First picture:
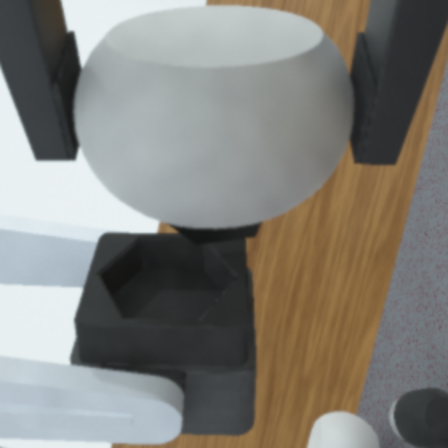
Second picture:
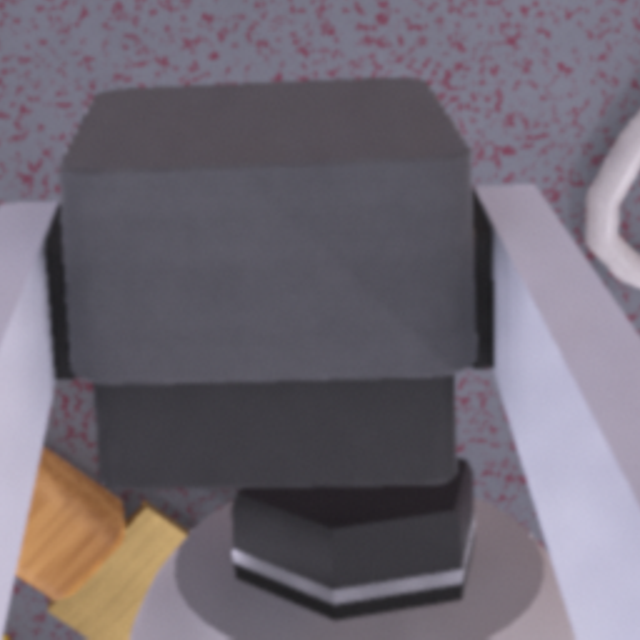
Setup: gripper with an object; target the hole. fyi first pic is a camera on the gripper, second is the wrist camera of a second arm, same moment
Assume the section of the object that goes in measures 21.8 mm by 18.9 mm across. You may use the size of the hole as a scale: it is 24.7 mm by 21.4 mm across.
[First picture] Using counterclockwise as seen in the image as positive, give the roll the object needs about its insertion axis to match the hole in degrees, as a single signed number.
-13
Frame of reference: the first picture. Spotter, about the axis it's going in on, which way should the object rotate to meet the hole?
Clockwise
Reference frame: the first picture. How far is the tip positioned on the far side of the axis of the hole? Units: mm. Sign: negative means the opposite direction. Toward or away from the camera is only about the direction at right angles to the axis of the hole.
6
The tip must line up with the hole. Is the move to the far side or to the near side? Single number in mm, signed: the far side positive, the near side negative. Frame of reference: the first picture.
-6
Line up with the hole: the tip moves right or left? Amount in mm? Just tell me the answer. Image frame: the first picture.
9 mm left
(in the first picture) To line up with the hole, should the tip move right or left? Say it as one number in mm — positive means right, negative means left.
-9
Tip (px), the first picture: (215, 211)
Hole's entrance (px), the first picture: (167, 274)
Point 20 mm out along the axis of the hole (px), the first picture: (163, 179)
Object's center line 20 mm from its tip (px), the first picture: (214, 113)
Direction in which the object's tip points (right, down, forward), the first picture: [0.01, 0.90, 0.44]
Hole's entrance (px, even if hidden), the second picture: (273, 413)
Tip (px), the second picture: (353, 476)
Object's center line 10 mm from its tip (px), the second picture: (357, 586)
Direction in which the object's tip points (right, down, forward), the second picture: [-0.06, -0.99, -0.15]
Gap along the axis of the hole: 9 mm
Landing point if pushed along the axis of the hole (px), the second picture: (349, 373)
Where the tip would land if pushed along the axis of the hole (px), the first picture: (215, 252)
